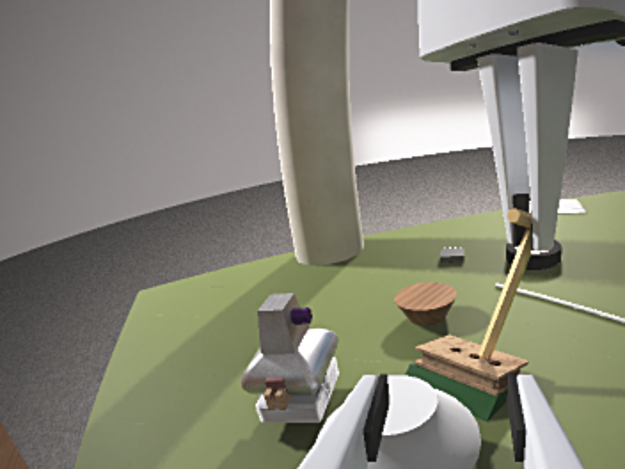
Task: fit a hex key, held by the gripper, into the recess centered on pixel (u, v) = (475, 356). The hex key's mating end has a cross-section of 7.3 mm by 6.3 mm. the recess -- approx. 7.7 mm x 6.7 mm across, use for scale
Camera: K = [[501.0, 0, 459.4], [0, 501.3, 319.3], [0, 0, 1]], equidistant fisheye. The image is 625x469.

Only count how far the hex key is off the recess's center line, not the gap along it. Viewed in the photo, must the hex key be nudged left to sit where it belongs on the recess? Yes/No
Yes
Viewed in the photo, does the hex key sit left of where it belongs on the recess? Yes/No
No
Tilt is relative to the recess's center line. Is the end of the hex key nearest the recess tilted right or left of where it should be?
left
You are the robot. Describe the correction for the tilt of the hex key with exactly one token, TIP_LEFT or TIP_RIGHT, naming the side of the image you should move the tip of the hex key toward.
TIP_RIGHT
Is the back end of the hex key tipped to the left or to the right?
right
